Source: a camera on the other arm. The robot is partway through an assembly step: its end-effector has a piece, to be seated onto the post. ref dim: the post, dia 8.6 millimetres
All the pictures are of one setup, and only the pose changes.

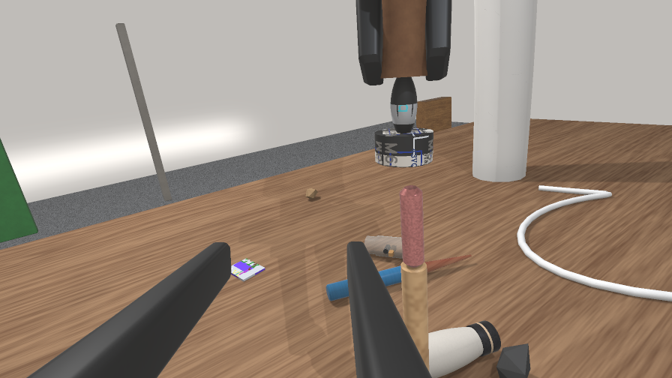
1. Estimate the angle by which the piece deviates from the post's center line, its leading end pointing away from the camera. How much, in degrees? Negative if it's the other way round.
-1.8
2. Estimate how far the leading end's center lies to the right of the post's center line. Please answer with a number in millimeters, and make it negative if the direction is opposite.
-2

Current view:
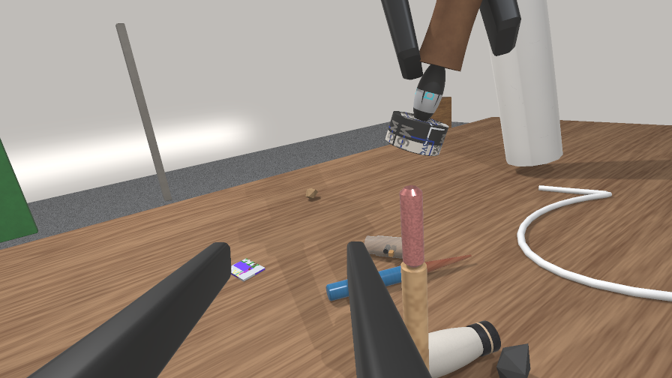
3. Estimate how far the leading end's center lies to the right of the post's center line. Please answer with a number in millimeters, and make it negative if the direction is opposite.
1

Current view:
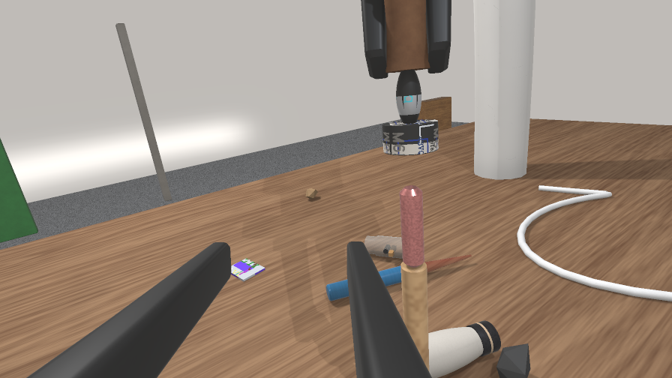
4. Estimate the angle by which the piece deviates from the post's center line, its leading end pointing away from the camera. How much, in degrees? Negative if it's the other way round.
-3.7
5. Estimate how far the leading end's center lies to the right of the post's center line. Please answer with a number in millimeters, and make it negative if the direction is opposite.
0

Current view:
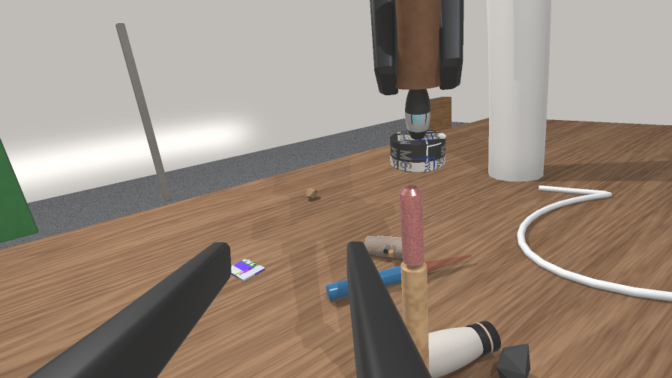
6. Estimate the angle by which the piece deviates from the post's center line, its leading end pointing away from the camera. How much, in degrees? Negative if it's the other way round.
5.0
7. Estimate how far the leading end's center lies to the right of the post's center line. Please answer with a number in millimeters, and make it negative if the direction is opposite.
3

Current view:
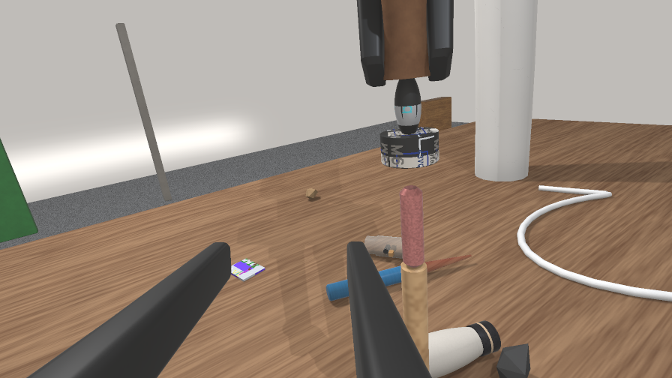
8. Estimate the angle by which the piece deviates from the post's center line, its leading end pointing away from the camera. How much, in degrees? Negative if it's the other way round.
0.0
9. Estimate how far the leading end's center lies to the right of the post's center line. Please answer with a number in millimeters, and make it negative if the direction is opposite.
0

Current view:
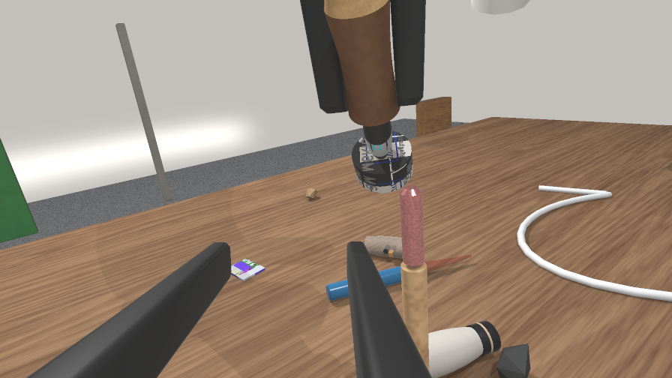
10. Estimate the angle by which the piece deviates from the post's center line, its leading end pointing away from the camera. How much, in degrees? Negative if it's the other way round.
32.7
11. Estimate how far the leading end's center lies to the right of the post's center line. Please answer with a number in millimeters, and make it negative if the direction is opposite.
-9

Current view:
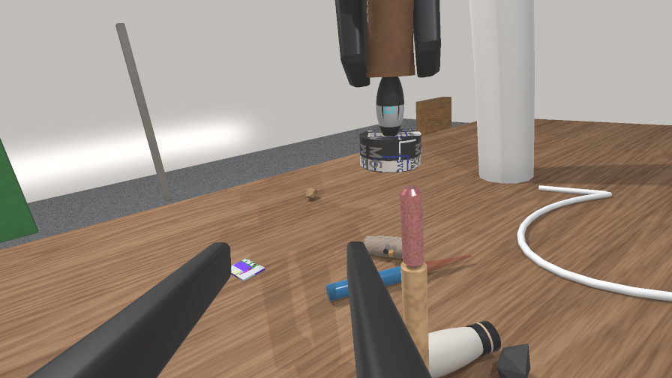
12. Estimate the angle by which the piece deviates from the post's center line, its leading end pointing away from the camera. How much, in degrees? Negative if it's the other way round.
0.1
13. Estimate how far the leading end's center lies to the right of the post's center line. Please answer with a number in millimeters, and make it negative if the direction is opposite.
-7

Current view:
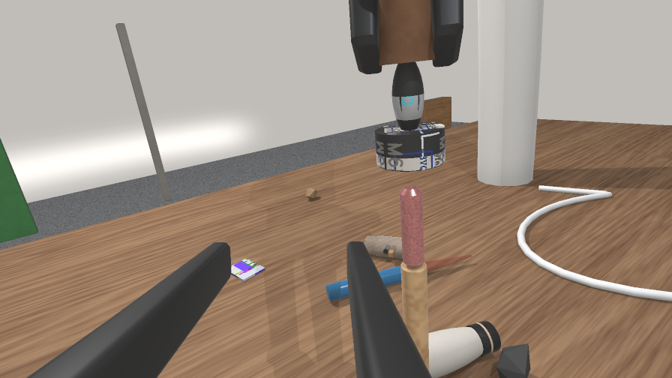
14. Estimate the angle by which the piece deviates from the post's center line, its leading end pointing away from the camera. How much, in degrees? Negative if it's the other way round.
0.0
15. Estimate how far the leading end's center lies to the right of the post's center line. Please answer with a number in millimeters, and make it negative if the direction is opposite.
0
